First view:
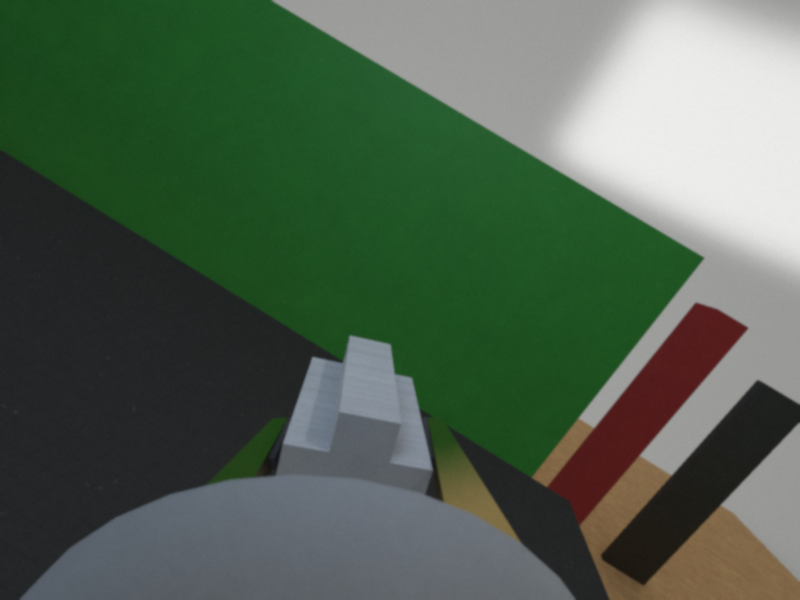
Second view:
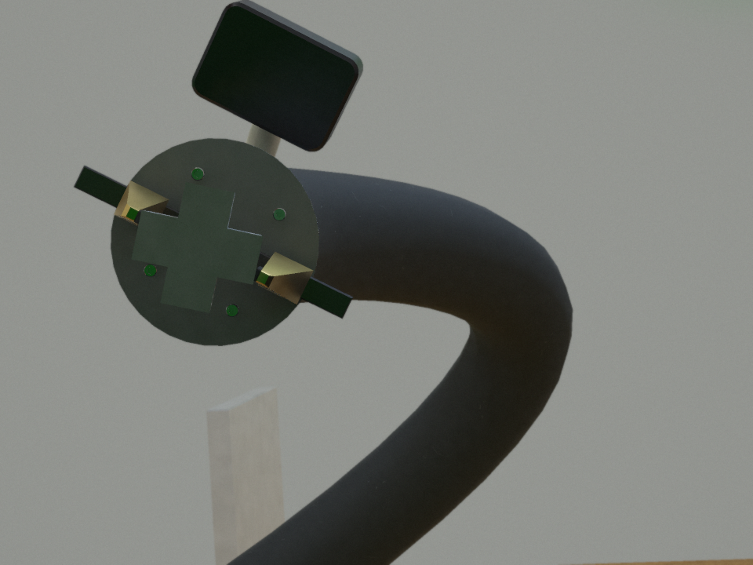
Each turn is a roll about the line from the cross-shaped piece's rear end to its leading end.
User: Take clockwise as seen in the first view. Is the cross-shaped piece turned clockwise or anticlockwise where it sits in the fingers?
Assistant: clockwise
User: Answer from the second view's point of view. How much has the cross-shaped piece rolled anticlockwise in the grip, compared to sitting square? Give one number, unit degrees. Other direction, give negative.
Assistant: 14
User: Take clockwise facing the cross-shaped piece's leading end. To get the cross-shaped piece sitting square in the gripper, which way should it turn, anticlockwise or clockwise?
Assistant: clockwise
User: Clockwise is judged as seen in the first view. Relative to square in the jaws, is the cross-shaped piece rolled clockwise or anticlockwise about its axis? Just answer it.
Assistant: clockwise
